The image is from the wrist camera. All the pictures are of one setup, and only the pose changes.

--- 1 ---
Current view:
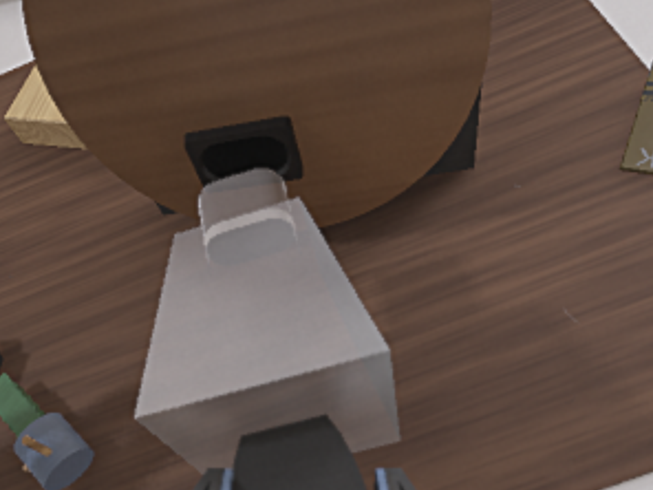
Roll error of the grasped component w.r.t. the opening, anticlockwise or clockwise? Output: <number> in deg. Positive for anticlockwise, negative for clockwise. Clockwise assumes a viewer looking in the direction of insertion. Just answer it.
-0.4
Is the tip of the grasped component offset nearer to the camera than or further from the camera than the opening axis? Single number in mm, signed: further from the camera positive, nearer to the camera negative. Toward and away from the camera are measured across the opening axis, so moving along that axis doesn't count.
-2
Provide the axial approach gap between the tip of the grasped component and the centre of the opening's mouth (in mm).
12 mm

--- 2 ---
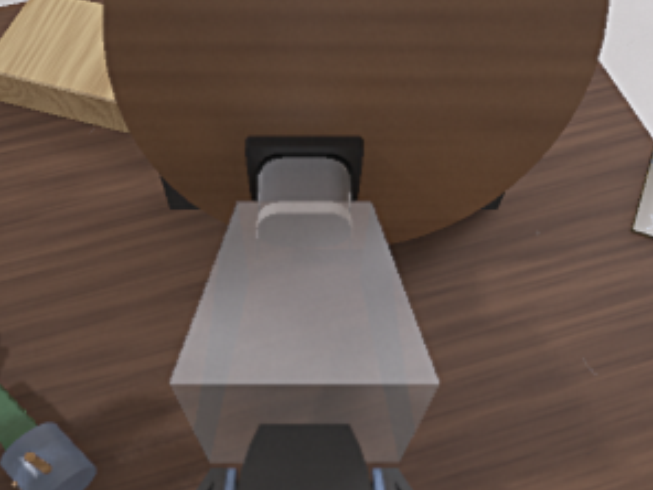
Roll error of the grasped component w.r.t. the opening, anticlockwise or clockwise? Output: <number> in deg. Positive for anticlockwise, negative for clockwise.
0.0
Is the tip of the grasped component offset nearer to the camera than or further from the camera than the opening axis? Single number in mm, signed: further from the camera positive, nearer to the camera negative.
0
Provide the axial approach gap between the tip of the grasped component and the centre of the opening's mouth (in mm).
0 mm

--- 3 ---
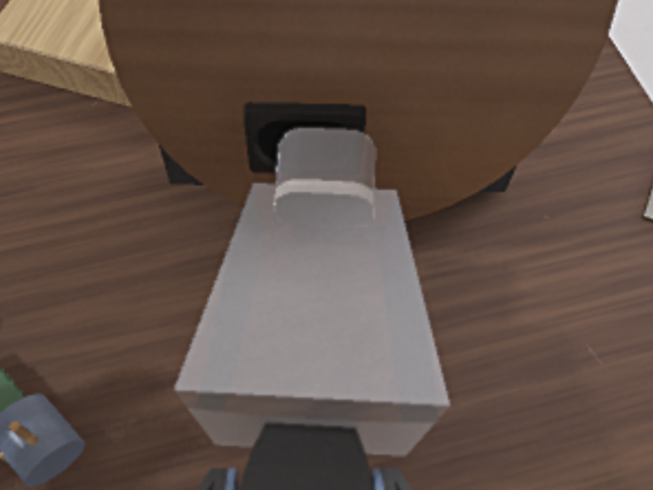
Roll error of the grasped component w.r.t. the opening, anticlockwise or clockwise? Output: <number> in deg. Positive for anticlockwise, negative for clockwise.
0.0
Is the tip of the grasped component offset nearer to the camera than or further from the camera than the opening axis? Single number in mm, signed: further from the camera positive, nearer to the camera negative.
-4
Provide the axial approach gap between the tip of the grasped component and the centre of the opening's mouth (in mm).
4 mm

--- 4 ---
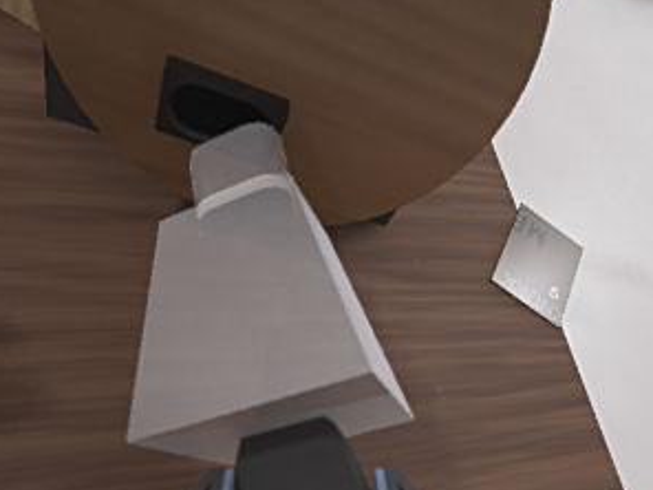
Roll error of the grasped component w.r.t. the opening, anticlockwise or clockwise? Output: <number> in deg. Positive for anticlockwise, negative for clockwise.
40.4
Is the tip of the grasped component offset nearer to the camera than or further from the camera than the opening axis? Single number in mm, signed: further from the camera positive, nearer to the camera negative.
1
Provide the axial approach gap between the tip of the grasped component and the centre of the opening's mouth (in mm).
6 mm

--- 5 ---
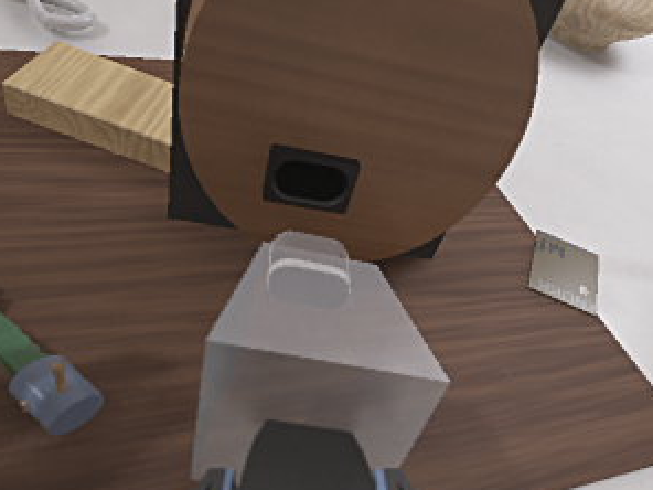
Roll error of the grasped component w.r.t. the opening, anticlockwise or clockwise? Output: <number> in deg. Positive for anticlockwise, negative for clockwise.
0.5
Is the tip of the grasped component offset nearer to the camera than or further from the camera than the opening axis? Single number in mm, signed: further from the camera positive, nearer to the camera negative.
1
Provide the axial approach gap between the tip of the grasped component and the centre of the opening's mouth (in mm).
29 mm

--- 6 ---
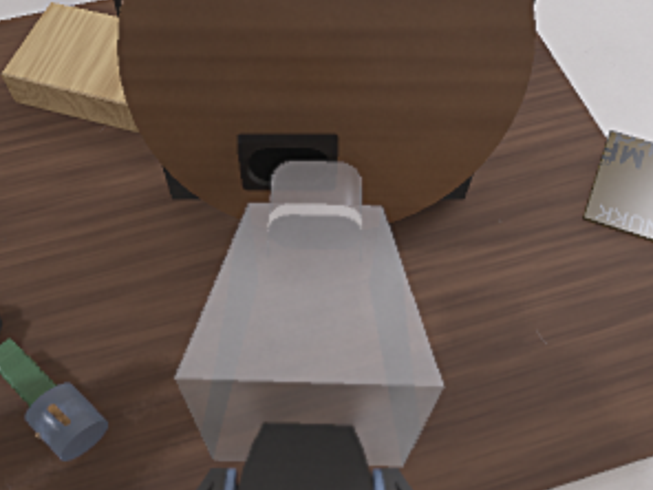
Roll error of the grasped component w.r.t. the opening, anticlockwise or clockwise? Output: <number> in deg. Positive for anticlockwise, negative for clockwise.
0.0
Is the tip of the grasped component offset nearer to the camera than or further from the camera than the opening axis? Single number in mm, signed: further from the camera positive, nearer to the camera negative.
-15
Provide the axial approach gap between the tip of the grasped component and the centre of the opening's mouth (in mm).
19 mm

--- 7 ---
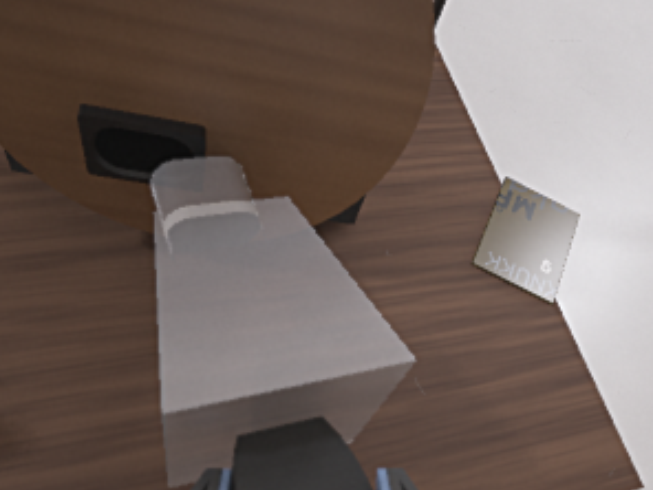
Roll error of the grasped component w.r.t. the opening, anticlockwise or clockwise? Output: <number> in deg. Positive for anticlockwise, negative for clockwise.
0.4
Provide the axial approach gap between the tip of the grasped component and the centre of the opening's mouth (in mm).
3 mm

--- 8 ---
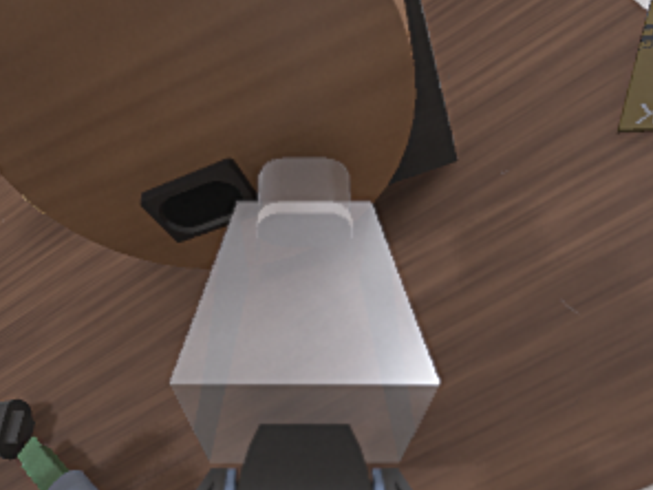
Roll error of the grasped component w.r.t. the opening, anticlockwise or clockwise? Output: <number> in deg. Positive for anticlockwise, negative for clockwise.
-23.5
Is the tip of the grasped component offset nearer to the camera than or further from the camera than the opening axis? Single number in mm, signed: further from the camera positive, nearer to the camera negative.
-13
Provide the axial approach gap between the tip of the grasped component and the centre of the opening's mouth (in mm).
2 mm
